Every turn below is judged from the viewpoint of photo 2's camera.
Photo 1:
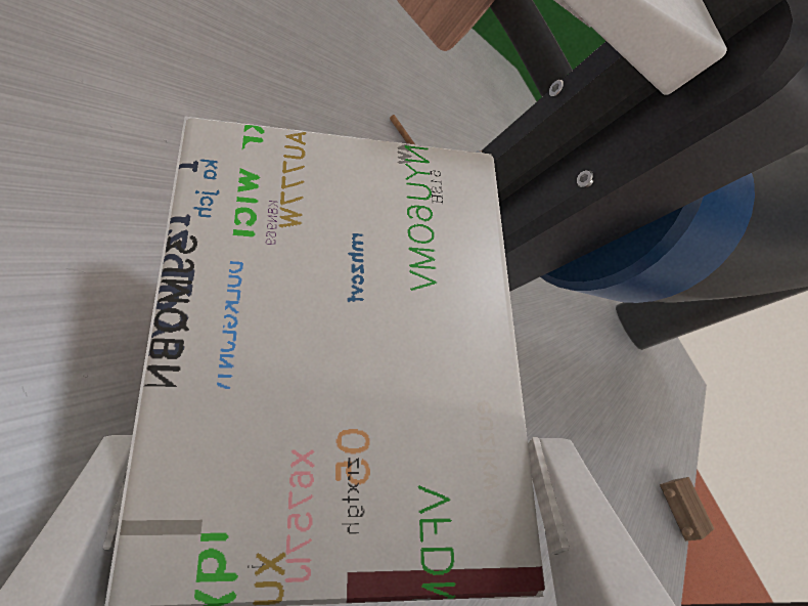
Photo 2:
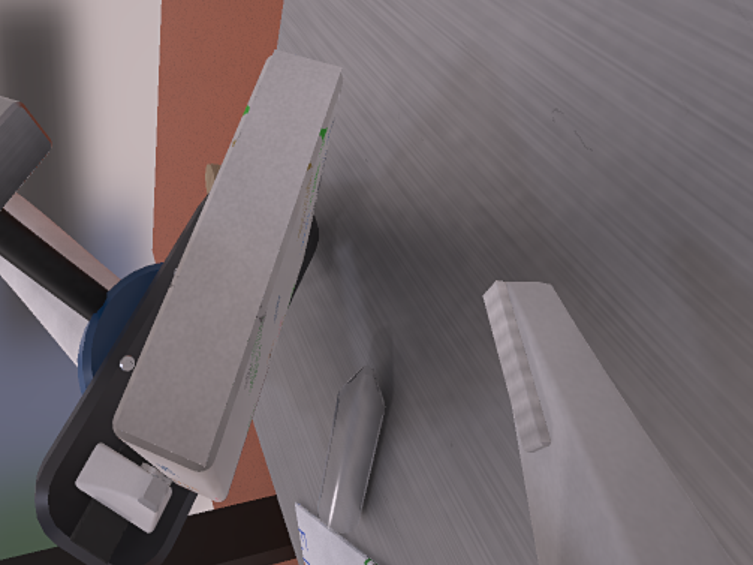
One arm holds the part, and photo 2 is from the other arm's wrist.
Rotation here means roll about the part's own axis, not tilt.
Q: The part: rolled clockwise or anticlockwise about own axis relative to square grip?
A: Anticlockwise

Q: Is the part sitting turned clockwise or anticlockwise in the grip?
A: Anticlockwise
